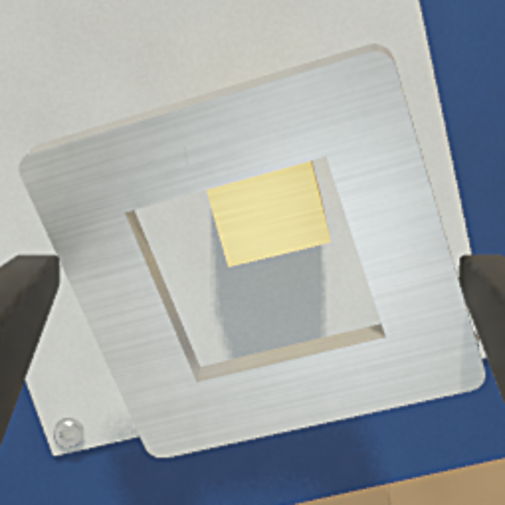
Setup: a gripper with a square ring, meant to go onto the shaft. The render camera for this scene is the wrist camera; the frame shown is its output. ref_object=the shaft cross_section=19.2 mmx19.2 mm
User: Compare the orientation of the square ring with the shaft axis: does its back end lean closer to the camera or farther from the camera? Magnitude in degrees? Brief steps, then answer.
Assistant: If it were straight, the square ring would be seen about 23° from end-on
It's seen about 29° from end-on
Its back end leans 29 - 23 = 6° farther from the camera, so its leading end points closer to the camera
Answer: 6° farther

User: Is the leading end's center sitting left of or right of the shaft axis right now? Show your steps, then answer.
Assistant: Leading end at (259, 262), shaft at (266, 206)
Gap along the axis ≈ 24.4 mm
Pushed straight on, it lands at (259, 209)
Its miss has a component of 7.5 px left
Scale that way ≈ 5.61 px/mm
Offset = 7.5 / 5.61 = 1.3 mm
Answer: Left

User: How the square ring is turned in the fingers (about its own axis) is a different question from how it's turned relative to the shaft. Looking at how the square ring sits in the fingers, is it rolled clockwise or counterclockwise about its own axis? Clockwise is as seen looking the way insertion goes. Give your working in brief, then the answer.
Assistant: Across its leading end, its midline runs from (93, 305) to (440, 215)
Square in the fingers, that would run from (79, 255) to (445, 270)
So it's rolled about 19° counterclockwise
Answer: Counterclockwise

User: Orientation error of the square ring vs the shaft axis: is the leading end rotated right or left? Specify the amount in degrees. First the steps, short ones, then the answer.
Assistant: Leading end at (259, 262)
10 mm back along its center line: (254, 295)
If it were straight, that would be at (260, 289)
The difference has a component of 6.3 px left
At about 6.98 px/mm, that's 6.3 / 6.98 = 0.9 mm
Its back end leans asin(0.9 / 10) = 5° that way, so its leading end points right
Answer: 5° right

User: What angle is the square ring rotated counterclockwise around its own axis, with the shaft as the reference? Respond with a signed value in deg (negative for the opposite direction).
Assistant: 4

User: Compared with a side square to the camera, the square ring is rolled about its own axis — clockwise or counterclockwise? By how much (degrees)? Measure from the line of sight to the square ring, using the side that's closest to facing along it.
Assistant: 27° counterclockwise

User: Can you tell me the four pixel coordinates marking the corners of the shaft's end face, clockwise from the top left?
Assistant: (200, 169), (306, 142), (331, 242), (228, 266)

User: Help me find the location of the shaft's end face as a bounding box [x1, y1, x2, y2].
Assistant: [200, 142, 331, 266]

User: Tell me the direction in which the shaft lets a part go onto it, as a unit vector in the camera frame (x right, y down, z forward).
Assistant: [0.00, -0.29, 0.96]
